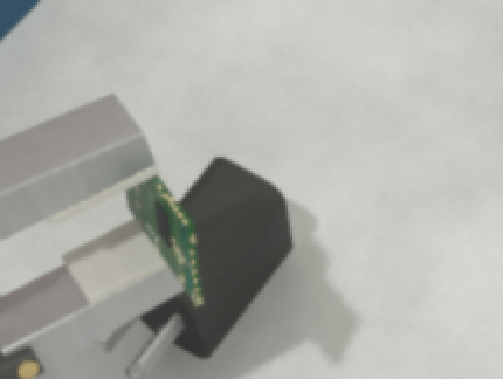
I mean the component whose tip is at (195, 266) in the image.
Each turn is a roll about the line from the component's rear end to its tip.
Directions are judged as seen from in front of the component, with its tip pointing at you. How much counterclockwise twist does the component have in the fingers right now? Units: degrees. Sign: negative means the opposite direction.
-12

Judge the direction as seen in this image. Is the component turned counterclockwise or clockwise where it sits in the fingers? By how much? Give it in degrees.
Clockwise, 12°

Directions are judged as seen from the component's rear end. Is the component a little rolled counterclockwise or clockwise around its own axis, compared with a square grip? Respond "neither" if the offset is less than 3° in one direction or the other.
Counterclockwise

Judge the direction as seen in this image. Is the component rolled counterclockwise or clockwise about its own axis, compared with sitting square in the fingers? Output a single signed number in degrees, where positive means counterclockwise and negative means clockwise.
-12

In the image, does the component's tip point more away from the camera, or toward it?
Toward
